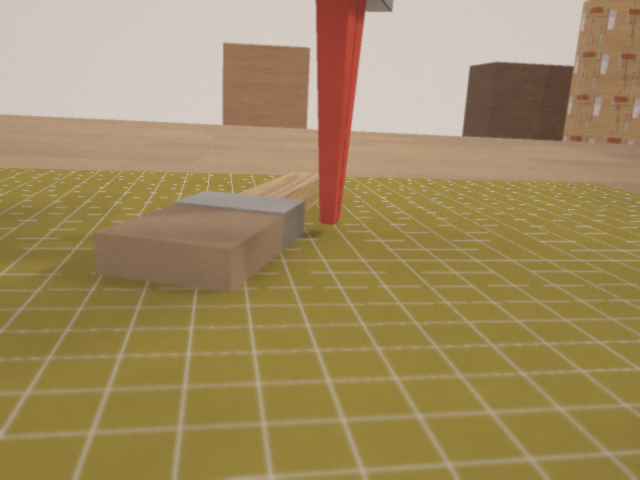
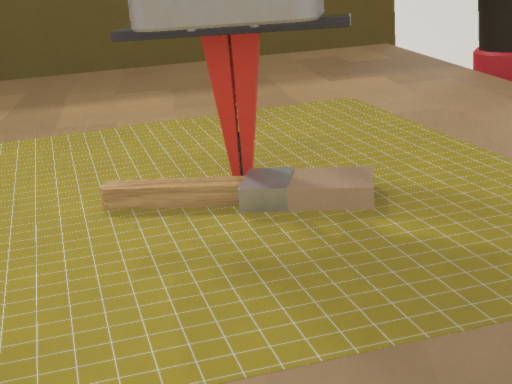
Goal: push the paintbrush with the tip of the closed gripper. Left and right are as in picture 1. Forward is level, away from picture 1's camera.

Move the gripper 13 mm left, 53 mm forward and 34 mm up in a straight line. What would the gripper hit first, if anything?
Nothing
